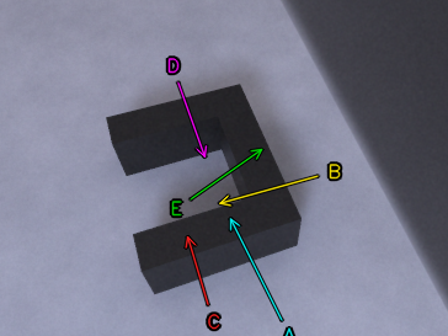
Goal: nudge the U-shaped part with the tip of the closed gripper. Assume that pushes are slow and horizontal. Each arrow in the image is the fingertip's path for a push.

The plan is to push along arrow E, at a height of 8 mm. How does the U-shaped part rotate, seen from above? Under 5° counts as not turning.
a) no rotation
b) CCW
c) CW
a
